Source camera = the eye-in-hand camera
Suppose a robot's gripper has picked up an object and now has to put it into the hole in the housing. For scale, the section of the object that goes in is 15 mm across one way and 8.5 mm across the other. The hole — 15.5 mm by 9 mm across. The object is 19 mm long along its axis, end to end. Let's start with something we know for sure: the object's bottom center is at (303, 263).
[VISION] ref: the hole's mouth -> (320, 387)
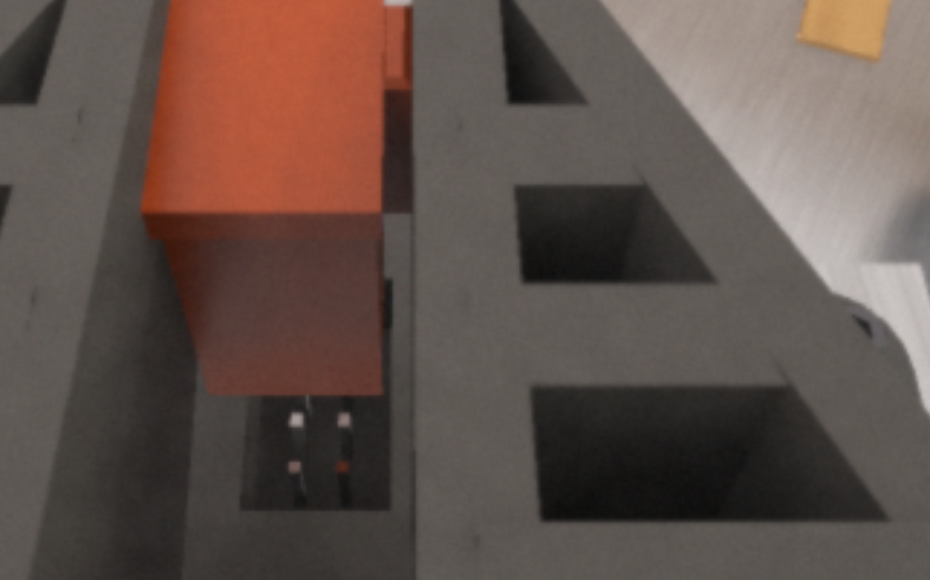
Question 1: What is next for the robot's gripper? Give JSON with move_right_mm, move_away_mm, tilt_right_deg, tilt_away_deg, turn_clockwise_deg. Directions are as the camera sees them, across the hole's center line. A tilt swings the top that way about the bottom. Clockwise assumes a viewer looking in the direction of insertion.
{"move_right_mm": 0.0, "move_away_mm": 0.2, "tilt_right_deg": 0, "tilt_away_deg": 0, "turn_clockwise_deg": 0}

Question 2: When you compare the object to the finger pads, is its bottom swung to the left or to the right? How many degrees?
0.0°

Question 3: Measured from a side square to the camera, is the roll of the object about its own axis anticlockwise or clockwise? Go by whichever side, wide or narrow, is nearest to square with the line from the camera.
Clockwise

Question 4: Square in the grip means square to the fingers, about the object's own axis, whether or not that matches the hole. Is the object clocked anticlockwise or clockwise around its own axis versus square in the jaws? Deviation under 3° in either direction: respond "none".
none
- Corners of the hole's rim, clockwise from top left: (256, 278), (392, 278), (390, 510), (239, 510)
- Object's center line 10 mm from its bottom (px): (289, 158)
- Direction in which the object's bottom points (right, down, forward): [0.00, 0.60, 0.80]
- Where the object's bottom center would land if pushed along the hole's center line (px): (319, 391)
